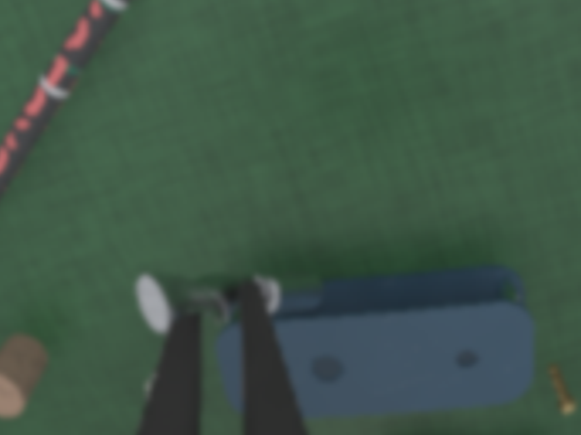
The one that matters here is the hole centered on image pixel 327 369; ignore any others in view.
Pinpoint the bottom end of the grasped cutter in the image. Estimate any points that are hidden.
(306, 290)
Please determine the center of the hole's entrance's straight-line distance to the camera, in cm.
20.5 cm
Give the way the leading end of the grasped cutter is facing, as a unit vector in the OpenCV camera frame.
[0.37, 0.20, 0.91]
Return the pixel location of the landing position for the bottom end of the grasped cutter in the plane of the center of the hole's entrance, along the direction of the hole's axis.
(317, 232)
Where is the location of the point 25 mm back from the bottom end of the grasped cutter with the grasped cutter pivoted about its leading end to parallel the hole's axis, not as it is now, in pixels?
(292, 363)
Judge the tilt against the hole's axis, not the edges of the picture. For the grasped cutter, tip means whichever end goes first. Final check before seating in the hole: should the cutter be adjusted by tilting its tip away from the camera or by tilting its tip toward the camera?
It should be adjusted by tilting its tip 28° toward the camera.
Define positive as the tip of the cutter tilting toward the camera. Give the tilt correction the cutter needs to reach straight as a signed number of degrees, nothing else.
28
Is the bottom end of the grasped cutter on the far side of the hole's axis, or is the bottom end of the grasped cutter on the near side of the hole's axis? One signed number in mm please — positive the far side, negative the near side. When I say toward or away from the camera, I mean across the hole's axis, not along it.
-39.8
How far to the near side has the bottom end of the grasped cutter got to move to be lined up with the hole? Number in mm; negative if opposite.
-39.8
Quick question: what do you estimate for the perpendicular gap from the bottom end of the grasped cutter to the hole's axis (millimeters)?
40.4
